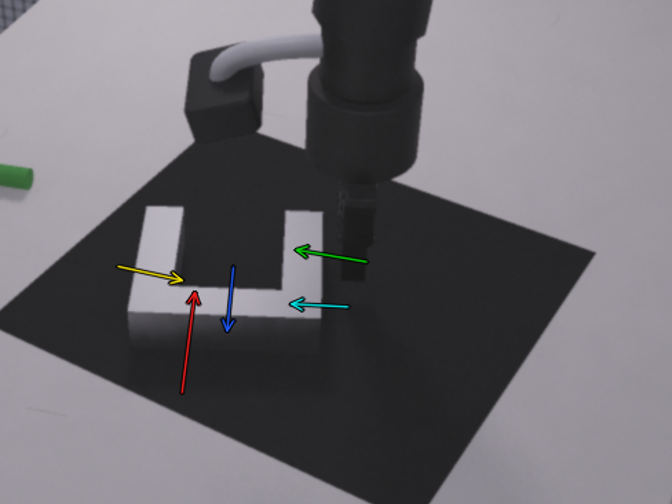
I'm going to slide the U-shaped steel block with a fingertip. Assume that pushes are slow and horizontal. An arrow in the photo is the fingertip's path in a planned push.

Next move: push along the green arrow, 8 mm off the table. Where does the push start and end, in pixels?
From (366, 261) to (296, 249)

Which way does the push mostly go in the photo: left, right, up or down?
left

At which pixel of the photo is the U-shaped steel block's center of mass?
(228, 287)

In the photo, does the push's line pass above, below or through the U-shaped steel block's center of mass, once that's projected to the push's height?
Above it

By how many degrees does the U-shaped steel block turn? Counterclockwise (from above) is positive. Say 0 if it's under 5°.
12
